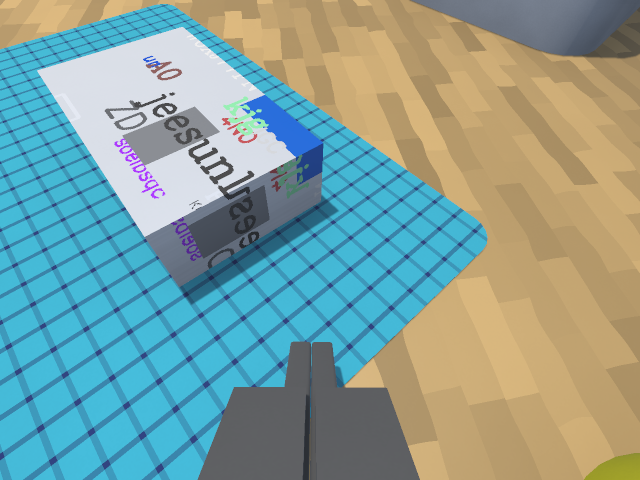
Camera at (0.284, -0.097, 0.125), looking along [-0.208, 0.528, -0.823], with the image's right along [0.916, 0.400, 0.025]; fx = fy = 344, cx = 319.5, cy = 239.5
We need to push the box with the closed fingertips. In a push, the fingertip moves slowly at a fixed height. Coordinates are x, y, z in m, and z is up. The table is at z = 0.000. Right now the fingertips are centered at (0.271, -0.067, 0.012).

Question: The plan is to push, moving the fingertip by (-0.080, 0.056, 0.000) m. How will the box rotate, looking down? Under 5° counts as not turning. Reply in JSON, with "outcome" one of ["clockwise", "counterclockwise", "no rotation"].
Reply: {"outcome": "no rotation"}

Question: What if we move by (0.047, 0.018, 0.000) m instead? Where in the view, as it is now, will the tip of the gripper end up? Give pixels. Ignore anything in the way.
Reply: (464, 364)
